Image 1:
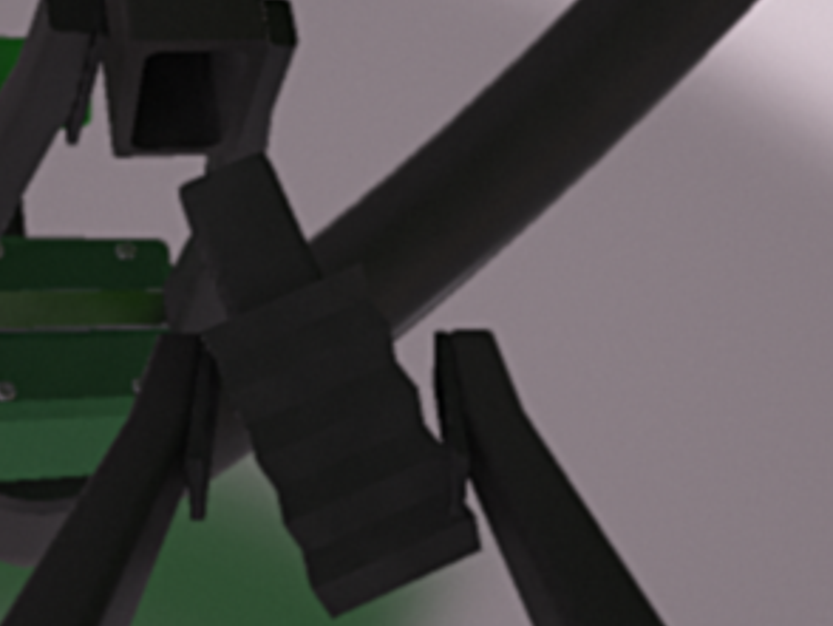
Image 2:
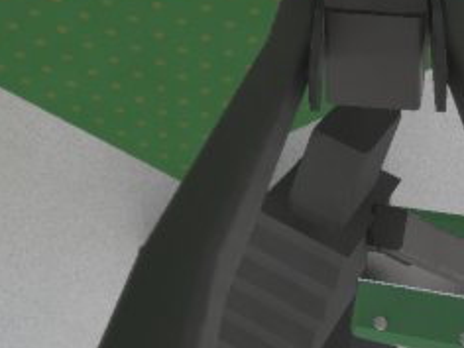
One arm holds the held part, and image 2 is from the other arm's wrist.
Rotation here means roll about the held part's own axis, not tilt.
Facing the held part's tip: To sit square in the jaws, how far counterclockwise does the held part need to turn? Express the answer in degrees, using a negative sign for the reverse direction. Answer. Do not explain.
-2
